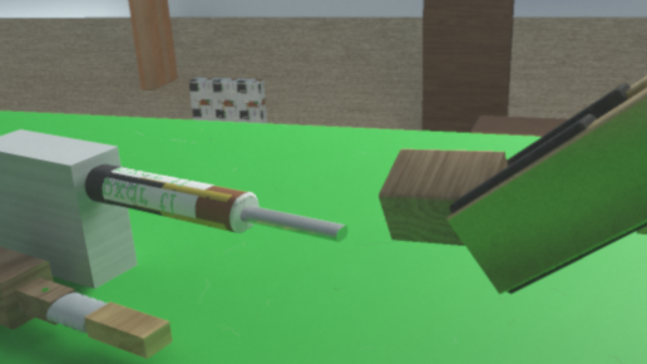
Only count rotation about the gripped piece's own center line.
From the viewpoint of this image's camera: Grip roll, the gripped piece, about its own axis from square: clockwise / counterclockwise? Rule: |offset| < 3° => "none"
Counterclockwise
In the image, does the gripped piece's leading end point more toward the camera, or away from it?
Away
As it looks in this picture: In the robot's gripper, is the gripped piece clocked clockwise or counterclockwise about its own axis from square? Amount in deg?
23° counterclockwise
